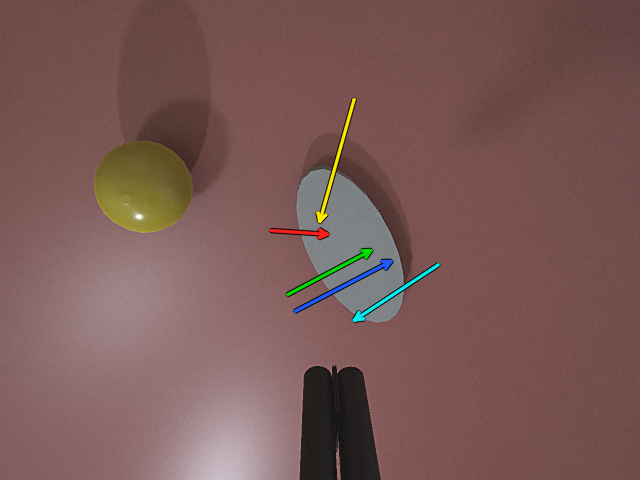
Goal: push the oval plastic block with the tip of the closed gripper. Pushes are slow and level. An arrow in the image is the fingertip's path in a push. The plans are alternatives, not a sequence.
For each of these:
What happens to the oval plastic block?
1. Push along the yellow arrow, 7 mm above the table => It slides, and turns counterclockwise by about 25° (seen from above).
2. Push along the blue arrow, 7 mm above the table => It slides, and turns counterclockwise by about 45° (seen from above).
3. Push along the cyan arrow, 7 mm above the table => It slides, and turns clockwise by about 35° (seen from above).
